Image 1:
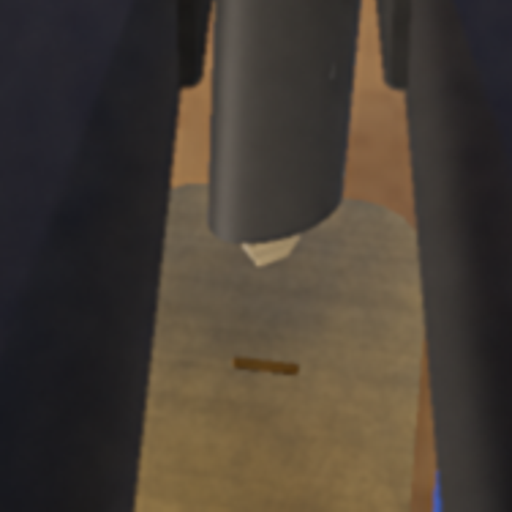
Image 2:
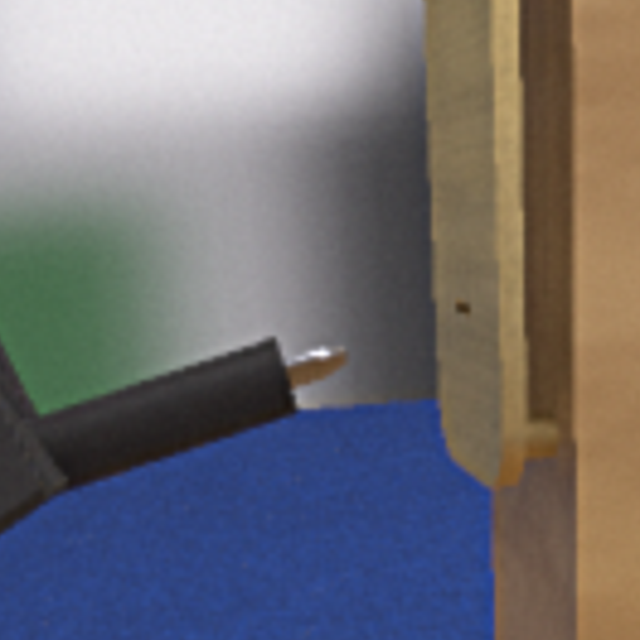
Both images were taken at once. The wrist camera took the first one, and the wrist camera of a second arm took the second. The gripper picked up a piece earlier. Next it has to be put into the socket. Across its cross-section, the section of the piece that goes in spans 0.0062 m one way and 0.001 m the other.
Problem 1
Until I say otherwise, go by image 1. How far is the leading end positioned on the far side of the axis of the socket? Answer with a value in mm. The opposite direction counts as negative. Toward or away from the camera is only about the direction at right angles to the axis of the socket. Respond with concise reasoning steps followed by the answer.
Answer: Image 1: leading end at (272, 258), socket at (266, 366)
Image 2: leading end at (345, 356), socket at (463, 307)
Let g be the gap along the axis, d the offset away from image 1's camera, and s the offset to the right in image 1
s ≈ 0.7 mm
In image 1 it looks 9.2 mm out along the axis: 0.4 g + 0.92 d = 9.2
In image 2 it looks 13.0 mm out along the axis: 0.97 g - 0.01 d + 0.23 s = 13.0
Solving: g = 13.3 mm, d = 4.2 mm
Answer: 4.2
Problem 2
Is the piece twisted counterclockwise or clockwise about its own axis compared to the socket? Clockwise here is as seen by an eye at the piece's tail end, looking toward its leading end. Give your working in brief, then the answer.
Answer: Across its leading end, its midline runs from (257, 264) to (288, 253)
Matched to the socket, that would run from (255, 256) to (289, 260)
So it's rolled about 34° counterclockwise
Answer: counterclockwise
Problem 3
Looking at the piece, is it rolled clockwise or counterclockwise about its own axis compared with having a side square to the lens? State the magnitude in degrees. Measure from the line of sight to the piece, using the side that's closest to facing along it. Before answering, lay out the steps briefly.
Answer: Across its leading end, its midline runs from (257, 264) to (288, 253)
Square to the camera, that would run from (255, 257) to (289, 259)
So it's rolled about 30° counterclockwise
Answer: counterclockwise, 30°
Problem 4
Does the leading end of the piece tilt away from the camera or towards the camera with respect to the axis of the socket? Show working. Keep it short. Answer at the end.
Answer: If it were straight, the piece would be seen about 27° from end-on
It's seen about 41° from end-on
Its tail end leans 41 - 27 = 14° away from the camera, so its leading end points towards the camera
Answer: towards
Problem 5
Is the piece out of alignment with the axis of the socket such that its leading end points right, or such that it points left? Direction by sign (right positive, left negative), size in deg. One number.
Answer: -3
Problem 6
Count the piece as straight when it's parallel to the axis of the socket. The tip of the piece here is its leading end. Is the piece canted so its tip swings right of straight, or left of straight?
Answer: Left
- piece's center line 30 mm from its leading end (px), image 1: (289, 3)
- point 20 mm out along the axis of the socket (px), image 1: (264, 267)
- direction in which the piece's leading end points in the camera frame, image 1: [-0.06, 0.81, 0.58]
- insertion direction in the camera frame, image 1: [-0.02, 0.65, 0.76]
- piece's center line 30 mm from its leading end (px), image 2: (85, 444)
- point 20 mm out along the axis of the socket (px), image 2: (281, 322)
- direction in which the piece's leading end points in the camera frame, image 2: [0.95, -0.33, 0.02]
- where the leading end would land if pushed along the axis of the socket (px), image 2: (464, 346)
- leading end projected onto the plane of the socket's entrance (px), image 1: (273, 324)
